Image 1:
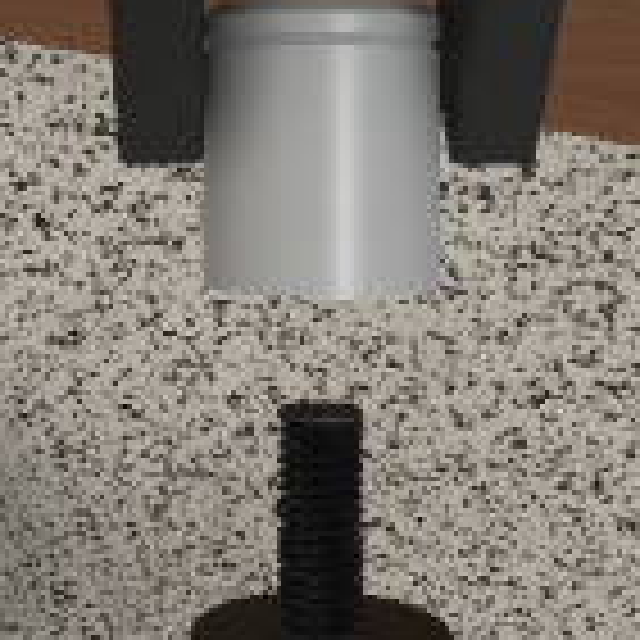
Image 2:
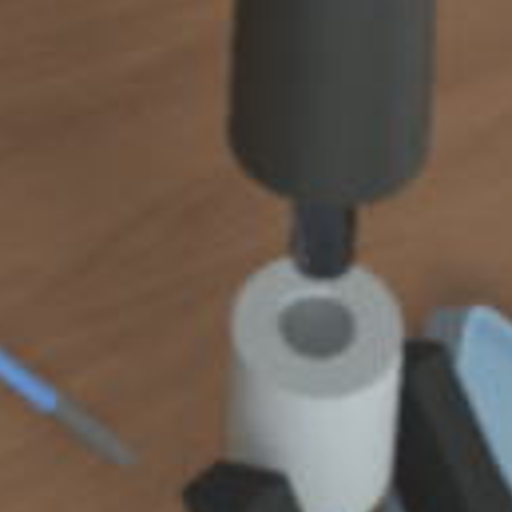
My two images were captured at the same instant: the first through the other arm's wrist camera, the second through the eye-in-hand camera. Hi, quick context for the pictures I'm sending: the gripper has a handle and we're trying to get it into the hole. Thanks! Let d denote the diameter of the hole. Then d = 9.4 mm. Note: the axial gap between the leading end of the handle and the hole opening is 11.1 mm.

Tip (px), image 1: x=320, y=408
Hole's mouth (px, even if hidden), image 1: x=320, y=283
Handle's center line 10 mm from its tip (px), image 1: x=320, y=520
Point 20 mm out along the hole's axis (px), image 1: x=320, y=507
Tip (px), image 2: x=322, y=257
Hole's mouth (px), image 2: x=317, y=322
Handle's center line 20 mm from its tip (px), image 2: x=328, y=129
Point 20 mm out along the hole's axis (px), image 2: x=323, y=201
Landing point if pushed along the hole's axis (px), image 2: x=318, y=324
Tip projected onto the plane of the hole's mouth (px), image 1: x=320, y=283
